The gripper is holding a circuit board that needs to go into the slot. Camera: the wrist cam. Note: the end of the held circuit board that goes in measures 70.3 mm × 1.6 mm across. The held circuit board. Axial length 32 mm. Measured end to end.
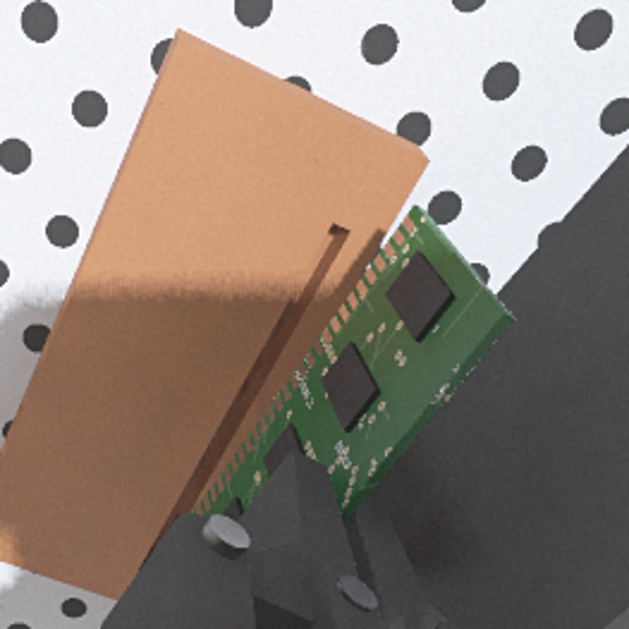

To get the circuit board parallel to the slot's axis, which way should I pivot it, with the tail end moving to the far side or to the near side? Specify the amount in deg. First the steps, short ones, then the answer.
If it were straight, the circuit board would be seen about 30° from end-on
It's seen about 34° from end-on
Its tail end leans 34 - 30 = 4° to the far side, so its leading end points to the near side
Answer: near side, 4°
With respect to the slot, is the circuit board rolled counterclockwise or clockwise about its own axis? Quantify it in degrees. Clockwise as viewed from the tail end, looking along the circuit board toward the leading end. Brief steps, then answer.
Across its leading end, its midline runs from [156, 569] to [412, 215]
Matched to the slot, that would run from [173, 574] to [392, 204]
So it's rolled about 6° clockwise
Answer: clockwise, 6°
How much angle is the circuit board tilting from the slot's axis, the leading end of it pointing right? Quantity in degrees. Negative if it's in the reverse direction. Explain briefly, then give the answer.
Leading end at [269, 412]
10 mm back along its center line: [283, 450]
If it were straight, that would be at [276, 447]
The difference has a component of 5.7 px right
At about 7.17 px/mm, that's 5.7 / 7.17 = 0.8 mm
Its tail end leans asin(0.8 / 10) = 5° that way, so its leading end points left
Answer: -5
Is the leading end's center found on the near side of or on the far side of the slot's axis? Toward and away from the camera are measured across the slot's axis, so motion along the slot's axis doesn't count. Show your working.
Leading end at [269, 412], slot at [231, 422]
Gap along the axis ≈ 14.9 mm
Pushed straight in, it lands at [259, 366]
Its miss has a component of 48.7 px to the near side
Scale that way ≈ 5.39 px/mm
Offset = 48.7 / 5.39 = 9.0 mm
Answer: near side
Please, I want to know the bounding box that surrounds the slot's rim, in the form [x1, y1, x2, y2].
[136, 222, 351, 578]
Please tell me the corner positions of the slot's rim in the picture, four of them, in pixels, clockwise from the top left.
[332, 222], [351, 231], [151, 578], [136, 573]
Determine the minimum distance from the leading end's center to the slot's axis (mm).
10.9 mm
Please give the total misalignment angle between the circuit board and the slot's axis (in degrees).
6°
